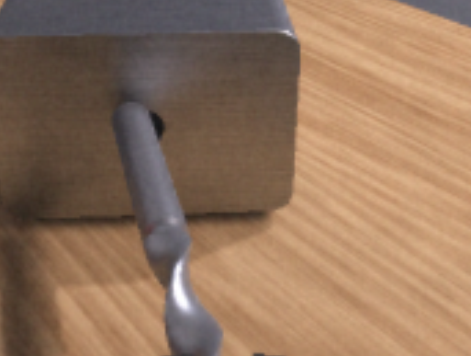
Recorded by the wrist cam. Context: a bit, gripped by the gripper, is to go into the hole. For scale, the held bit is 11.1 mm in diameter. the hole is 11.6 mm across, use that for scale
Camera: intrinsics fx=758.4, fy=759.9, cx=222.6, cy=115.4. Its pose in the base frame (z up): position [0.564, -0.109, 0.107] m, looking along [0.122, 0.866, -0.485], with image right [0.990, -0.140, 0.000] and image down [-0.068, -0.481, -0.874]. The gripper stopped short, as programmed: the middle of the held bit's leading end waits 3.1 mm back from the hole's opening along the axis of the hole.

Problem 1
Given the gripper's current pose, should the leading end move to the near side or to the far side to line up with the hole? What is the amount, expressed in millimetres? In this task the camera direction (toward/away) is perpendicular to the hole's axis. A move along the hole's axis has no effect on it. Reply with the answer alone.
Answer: 5 mm to the far side
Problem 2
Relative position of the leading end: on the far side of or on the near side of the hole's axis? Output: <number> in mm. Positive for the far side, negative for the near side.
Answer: -5
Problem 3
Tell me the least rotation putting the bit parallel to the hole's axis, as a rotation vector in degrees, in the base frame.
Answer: [-2, 0, -12]
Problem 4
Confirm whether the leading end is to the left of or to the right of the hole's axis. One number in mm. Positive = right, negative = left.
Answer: -4
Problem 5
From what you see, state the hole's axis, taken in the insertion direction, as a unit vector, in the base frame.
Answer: [0.09, 1.00, 0.00]
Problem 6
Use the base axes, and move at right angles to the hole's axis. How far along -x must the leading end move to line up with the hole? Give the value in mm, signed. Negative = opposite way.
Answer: -4
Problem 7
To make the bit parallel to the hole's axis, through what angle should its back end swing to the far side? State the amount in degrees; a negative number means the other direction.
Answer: -1
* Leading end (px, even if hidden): [129, 117]
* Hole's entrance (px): [143, 128]
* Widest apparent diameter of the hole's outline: 39 px
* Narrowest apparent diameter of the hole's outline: 34 px
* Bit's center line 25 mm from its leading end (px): [144, 165]
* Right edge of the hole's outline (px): [163, 130]
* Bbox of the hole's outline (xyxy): [124, 111, 163, 145]
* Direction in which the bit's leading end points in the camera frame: [-0.25, -0.51, 0.82]
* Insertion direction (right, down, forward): [-0.05, -0.48, 0.87]
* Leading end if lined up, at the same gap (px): [143, 134]
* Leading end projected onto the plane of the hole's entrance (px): [130, 111]
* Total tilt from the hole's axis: 12°
